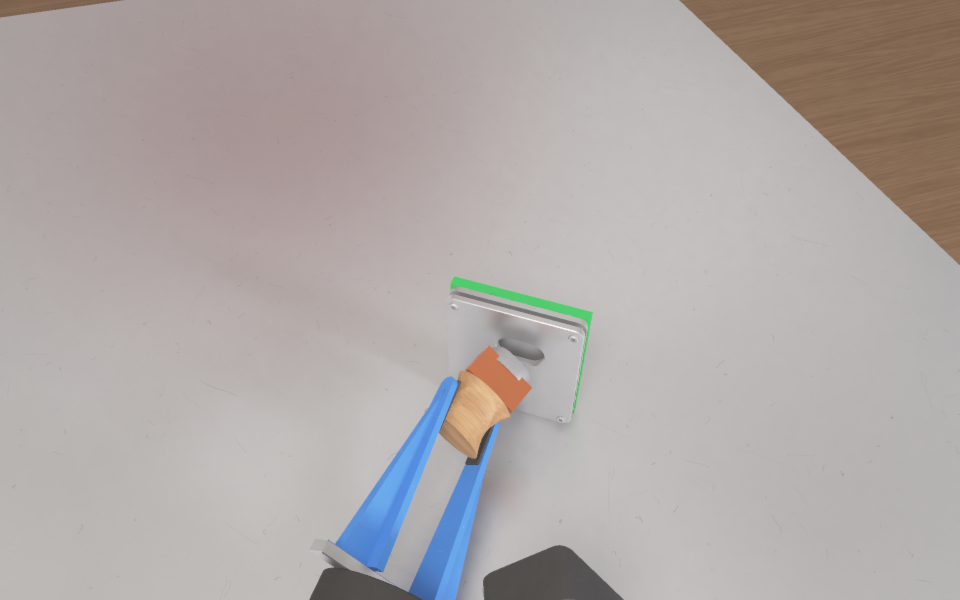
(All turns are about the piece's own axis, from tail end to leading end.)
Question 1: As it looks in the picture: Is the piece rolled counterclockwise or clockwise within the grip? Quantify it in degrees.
27 degrees counterclockwise

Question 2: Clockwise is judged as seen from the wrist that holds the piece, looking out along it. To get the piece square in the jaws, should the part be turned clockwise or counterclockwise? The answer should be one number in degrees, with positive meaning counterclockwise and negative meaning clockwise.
-27
